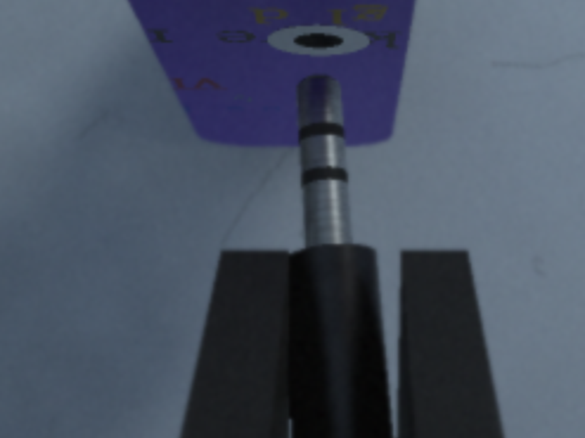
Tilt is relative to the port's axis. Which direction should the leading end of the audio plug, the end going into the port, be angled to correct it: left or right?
right
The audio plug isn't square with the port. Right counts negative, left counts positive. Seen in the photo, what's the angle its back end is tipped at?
-5°
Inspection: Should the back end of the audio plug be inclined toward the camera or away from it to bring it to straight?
The back end should be inclined 9° away from the camera.
